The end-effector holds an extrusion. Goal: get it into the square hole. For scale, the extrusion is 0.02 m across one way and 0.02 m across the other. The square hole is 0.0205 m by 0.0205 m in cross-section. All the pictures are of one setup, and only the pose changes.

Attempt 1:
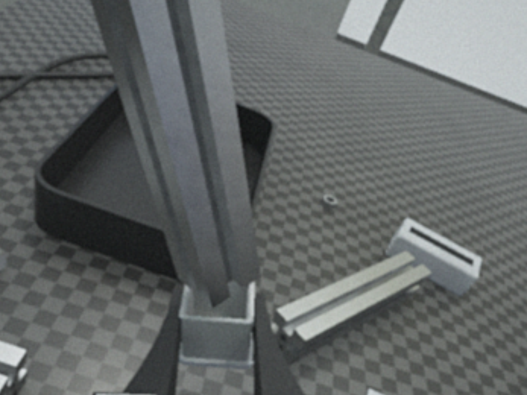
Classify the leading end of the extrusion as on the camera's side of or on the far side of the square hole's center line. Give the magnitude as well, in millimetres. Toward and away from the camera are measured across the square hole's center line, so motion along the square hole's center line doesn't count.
0 mm
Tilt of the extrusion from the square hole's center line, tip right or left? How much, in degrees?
right, 11°
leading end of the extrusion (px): (219, 277)
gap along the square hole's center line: 8 mm

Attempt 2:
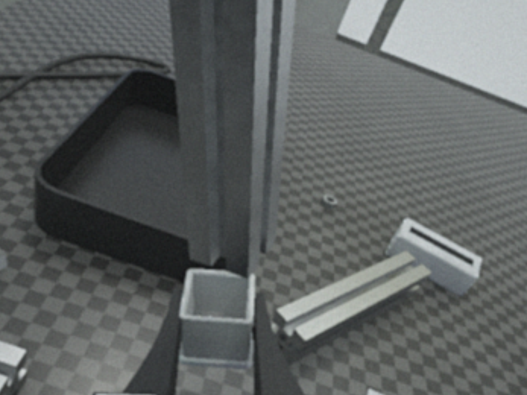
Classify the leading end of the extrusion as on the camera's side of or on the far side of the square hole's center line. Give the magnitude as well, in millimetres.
0 mm
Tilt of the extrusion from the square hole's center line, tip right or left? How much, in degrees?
right, 2°
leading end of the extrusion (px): (233, 250)
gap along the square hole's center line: 20 mm

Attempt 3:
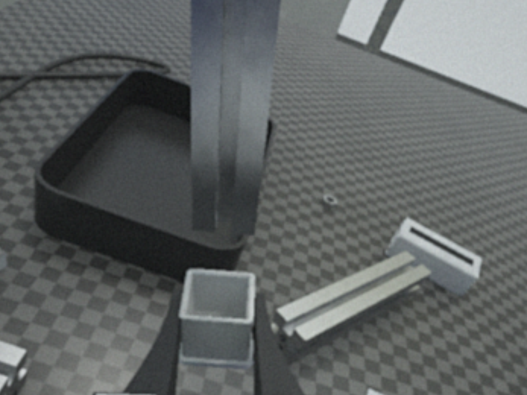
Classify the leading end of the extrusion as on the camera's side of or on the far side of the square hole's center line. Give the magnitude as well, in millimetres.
far side, 15 mm
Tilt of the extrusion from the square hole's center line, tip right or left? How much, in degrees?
left, 1°
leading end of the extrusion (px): (225, 214)
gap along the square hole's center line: 23 mm

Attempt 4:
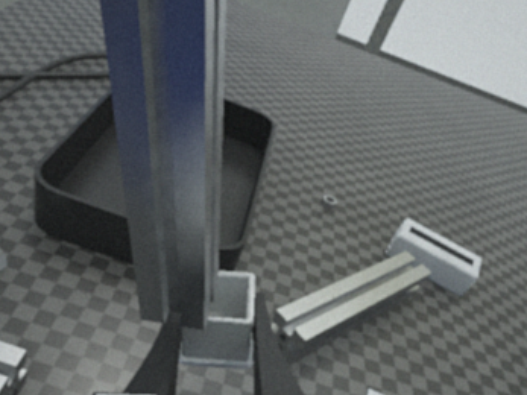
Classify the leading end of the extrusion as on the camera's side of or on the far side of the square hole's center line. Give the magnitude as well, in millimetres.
camera's side, 11 mm
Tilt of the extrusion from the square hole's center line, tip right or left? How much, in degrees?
0°
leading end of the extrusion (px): (180, 302)
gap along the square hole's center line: 7 mm

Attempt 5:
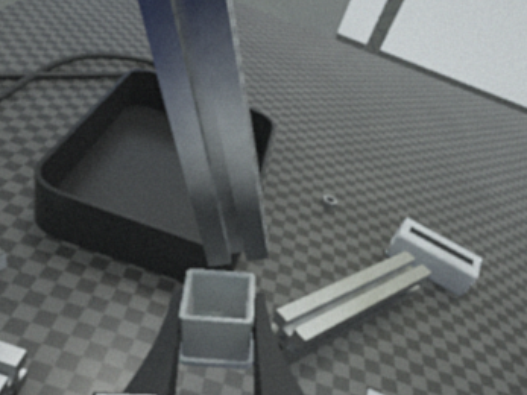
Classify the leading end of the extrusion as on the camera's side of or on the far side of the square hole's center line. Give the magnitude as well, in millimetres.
far side, 12 mm
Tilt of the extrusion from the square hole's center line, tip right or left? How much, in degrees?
right, 13°
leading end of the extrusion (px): (238, 244)
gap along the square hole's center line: 12 mm
